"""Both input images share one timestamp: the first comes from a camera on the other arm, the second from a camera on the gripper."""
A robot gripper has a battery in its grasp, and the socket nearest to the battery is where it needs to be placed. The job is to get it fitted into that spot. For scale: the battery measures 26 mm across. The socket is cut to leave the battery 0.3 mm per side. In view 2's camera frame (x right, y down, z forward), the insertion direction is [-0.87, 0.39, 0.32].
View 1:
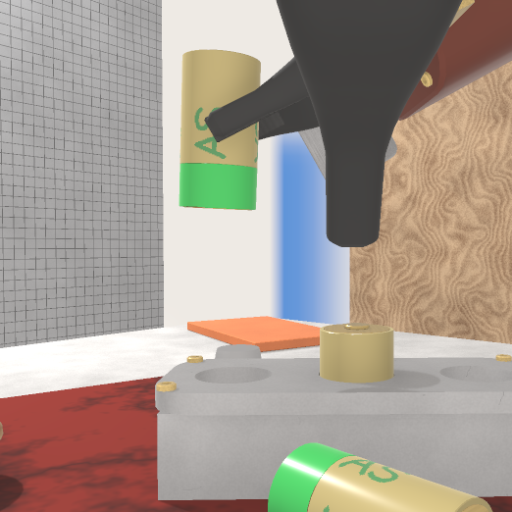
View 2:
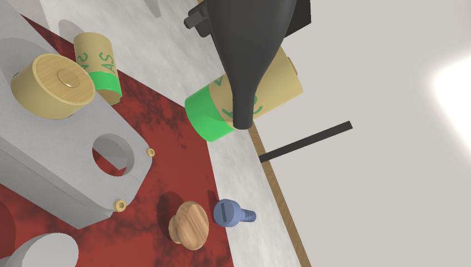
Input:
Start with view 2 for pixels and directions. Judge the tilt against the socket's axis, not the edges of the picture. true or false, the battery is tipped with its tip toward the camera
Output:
true
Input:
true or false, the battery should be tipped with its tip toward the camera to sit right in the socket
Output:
false
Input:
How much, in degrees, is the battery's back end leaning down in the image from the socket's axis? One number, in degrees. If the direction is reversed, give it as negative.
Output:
-4
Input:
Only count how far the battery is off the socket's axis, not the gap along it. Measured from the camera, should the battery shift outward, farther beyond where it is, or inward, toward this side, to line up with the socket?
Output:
Inward
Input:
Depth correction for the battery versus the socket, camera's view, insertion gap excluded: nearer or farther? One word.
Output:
nearer
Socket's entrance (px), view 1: (233, 374)
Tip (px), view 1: (217, 208)
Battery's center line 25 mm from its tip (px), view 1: (220, 134)
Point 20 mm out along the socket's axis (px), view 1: (233, 317)
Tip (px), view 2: (201, 119)
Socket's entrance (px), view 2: (115, 154)
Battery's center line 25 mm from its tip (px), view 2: (242, 95)
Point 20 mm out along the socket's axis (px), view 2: (140, 141)
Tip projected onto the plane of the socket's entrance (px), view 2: (122, 158)
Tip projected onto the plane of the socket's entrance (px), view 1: (218, 375)
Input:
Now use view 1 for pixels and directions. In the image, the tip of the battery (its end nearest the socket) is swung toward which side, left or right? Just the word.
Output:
left
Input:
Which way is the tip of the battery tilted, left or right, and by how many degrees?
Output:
Left, 2 degrees
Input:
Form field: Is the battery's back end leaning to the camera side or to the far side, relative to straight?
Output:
The back end leans 4° to the camera side.
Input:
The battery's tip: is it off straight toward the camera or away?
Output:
Away, by 4°.
